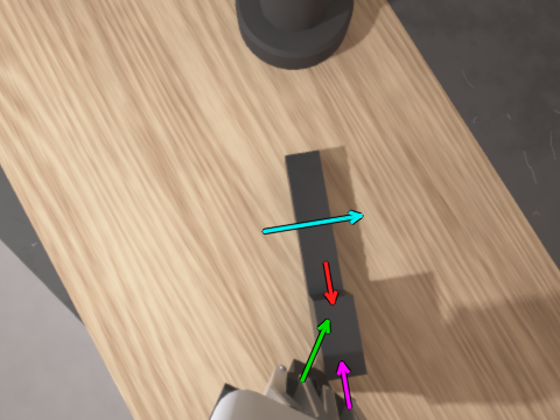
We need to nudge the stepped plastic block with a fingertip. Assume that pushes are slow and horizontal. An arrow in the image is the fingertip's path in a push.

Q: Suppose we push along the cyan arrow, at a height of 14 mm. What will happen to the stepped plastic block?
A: It slides, and turns clockwise by about 40° (seen from above).
